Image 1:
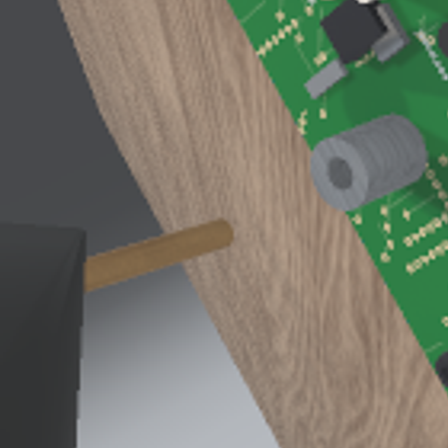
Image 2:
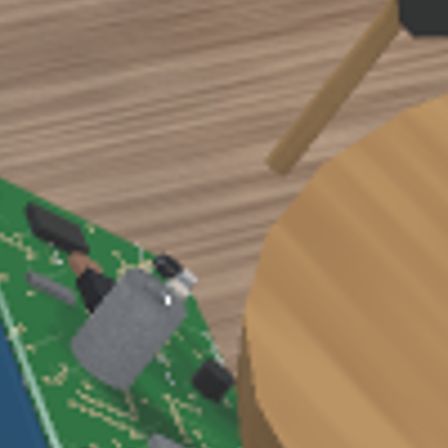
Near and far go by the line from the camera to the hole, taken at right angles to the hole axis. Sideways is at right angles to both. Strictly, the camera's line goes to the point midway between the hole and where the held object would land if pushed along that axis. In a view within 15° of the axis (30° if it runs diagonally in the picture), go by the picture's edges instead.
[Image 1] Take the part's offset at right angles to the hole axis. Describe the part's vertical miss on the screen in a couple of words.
Too far down

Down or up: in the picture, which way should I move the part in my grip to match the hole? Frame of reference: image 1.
up

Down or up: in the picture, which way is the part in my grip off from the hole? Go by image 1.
down

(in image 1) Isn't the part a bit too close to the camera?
Yes

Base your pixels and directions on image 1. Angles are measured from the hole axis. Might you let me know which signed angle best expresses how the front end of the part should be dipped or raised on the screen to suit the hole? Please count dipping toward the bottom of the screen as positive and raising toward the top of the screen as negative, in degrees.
-5°
